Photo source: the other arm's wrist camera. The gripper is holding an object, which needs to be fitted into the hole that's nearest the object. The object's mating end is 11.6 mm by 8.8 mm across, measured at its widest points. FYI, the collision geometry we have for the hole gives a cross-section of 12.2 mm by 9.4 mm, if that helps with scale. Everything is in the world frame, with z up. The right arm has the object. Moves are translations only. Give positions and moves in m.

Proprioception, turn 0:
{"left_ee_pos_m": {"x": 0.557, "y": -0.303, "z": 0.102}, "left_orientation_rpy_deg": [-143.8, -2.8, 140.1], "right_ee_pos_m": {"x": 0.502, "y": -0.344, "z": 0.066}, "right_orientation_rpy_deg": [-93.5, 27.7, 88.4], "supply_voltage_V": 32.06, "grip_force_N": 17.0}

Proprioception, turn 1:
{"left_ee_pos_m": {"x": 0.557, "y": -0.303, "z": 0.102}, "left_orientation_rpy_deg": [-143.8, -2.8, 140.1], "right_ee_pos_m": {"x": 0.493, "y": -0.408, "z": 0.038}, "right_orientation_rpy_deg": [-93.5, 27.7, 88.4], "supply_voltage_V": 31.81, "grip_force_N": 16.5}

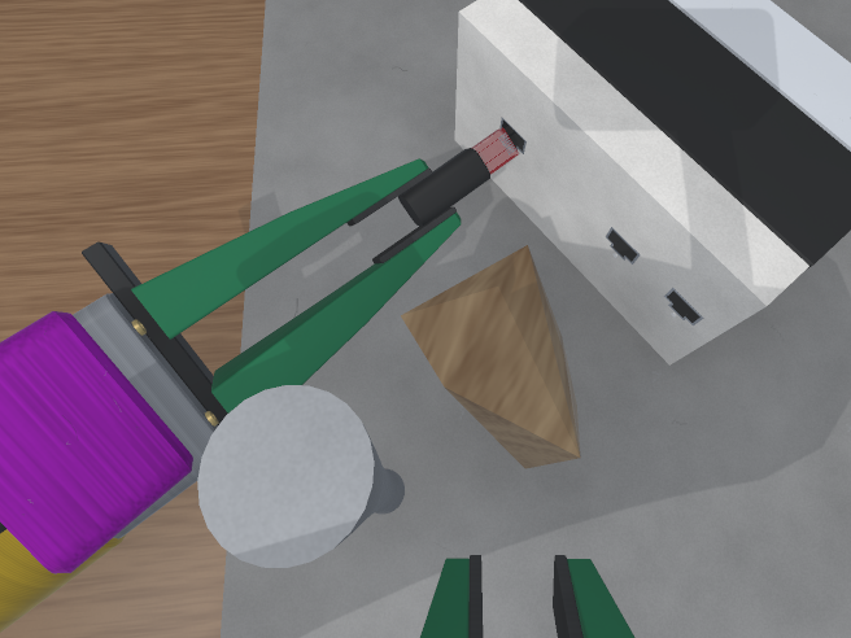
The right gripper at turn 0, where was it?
{"x": 0.502, "y": -0.344, "z": 0.066}
